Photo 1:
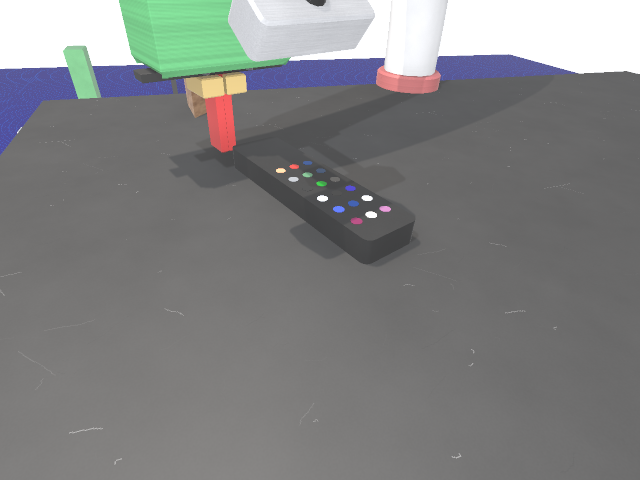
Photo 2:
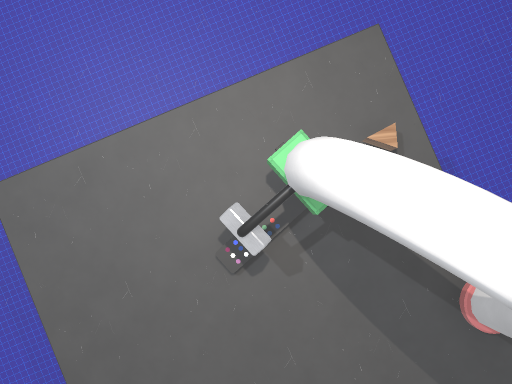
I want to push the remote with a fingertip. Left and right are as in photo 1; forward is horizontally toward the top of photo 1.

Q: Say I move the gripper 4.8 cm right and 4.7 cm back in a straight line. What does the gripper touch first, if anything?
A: The remote
